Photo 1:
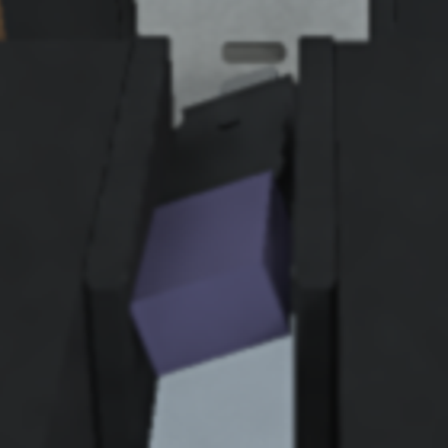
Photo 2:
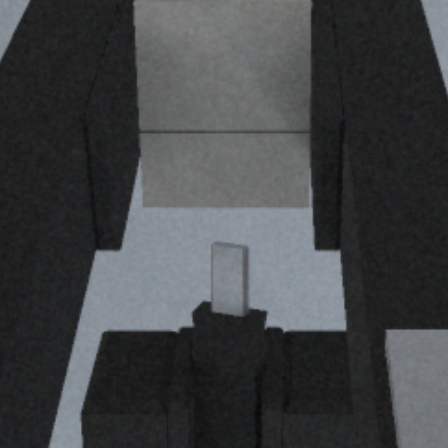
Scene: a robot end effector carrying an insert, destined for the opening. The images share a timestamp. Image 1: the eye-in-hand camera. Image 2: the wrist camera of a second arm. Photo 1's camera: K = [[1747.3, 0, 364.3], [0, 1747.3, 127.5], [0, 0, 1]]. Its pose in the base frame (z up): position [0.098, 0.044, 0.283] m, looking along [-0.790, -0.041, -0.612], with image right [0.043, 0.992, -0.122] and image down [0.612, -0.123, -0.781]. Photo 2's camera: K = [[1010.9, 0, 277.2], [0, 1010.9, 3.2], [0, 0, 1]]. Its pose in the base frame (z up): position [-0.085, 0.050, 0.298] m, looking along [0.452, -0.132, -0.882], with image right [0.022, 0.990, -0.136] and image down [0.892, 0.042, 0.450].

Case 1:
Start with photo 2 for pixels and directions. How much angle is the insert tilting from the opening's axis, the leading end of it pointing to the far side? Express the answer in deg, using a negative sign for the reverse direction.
10
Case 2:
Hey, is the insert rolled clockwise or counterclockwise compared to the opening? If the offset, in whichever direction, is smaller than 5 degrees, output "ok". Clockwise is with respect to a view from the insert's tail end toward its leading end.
Counterclockwise
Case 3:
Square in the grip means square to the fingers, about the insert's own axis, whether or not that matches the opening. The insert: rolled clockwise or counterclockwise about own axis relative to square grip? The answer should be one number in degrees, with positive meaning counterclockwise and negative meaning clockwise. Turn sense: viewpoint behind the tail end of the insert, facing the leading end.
19
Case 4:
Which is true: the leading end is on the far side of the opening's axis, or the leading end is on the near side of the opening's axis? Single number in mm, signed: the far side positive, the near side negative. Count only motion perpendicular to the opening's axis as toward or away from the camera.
-1.5
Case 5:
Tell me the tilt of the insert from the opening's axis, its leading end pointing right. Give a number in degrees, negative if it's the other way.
1
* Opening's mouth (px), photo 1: (253, 52)
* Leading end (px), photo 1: (250, 80)
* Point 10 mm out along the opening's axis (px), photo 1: (249, 112)
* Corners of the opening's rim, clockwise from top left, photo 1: (220, 41), (285, 41), (286, 63), (221, 63)
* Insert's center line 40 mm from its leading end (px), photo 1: (213, 297)
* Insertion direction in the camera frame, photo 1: [-0.02, -0.48, 0.88]
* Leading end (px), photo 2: (229, 245)
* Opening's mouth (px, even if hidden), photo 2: (229, 178)
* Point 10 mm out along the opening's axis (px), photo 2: (230, 254)
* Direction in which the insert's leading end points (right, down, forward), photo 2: [0.01, -0.99, -0.13]
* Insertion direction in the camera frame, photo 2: [0.00, -0.95, -0.30]
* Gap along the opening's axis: 7.9 mm
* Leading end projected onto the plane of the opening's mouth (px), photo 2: (229, 184)
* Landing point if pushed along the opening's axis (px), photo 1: (253, 34)
